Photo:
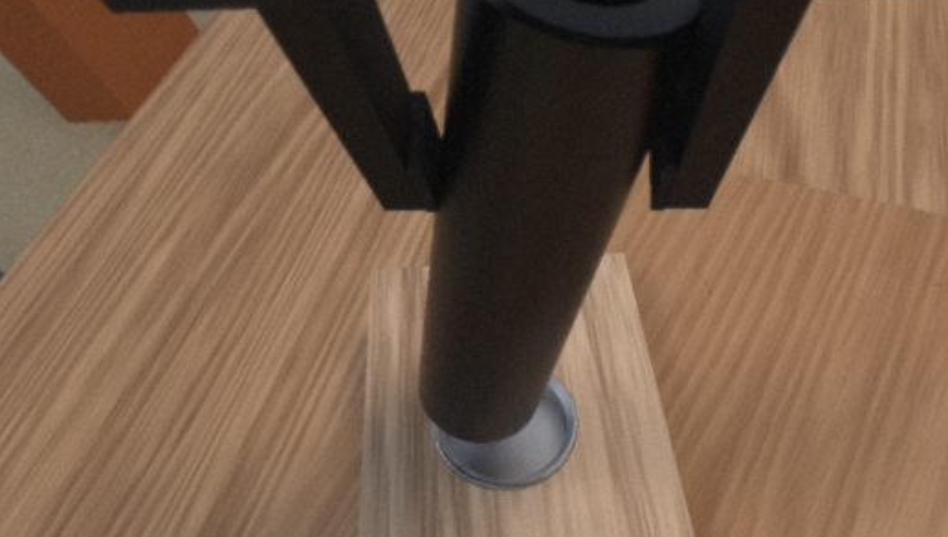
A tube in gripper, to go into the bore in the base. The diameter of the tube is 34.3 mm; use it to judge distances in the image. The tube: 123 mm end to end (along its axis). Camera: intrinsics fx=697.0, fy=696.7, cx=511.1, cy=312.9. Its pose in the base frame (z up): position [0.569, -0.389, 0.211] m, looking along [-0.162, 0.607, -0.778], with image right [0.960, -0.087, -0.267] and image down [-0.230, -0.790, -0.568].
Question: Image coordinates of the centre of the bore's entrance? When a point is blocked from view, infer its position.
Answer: [505, 418]
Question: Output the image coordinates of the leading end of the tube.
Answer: [479, 385]
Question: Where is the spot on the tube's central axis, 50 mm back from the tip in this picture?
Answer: [507, 280]
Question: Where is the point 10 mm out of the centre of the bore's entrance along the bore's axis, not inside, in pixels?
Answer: [505, 402]
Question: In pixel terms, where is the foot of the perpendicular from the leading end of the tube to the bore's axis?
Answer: [504, 379]
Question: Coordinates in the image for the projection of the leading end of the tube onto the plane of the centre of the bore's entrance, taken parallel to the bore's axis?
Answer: [482, 424]
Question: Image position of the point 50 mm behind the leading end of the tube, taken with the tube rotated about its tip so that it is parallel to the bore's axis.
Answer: [469, 266]
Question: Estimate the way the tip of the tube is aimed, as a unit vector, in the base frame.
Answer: [-0.41, 0.08, -0.91]
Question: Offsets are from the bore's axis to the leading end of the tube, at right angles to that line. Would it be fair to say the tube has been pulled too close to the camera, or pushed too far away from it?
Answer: pulled
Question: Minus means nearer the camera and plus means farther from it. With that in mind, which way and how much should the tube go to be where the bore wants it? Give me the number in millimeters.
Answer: +1.5 mm
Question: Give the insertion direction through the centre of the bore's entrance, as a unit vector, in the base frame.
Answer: [-0.26, 0.00, -0.97]
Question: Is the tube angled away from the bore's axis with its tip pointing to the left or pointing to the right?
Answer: left
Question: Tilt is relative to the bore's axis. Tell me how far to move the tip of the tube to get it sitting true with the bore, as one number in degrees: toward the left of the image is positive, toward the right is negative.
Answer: -9°
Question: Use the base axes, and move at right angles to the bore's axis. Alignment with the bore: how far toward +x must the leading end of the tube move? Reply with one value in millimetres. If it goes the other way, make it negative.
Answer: 6.7
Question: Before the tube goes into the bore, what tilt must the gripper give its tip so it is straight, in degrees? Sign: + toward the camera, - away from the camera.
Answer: +5°
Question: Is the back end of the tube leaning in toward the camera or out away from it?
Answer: toward
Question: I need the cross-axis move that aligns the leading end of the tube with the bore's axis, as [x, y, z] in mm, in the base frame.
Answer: [6.7, 1.3, -1.8]
